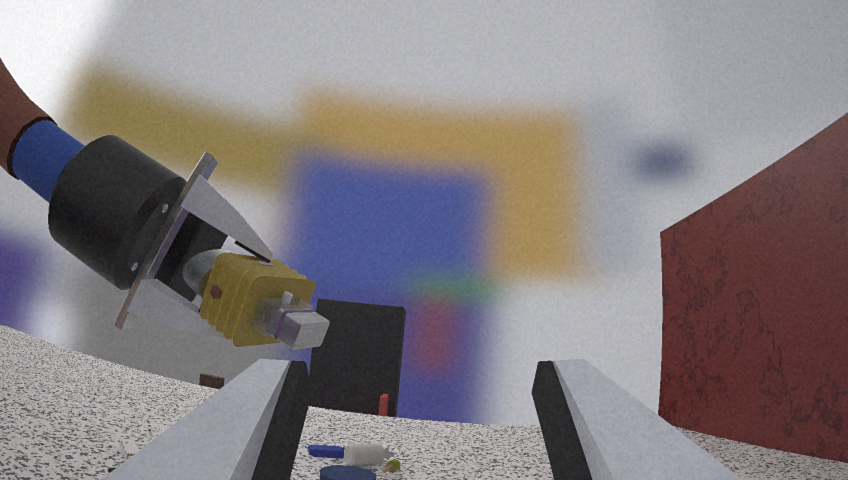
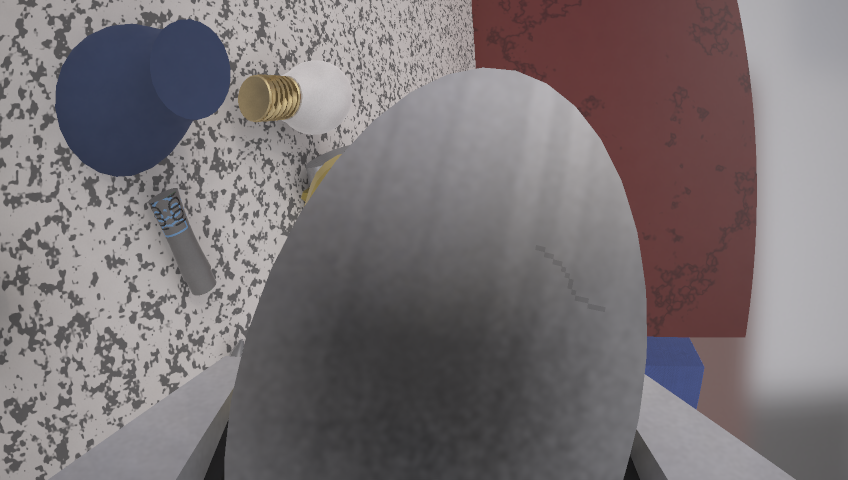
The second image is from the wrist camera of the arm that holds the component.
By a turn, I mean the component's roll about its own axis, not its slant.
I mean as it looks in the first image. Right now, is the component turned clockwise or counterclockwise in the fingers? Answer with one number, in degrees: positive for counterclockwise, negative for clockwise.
13
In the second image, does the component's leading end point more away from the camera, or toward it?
away
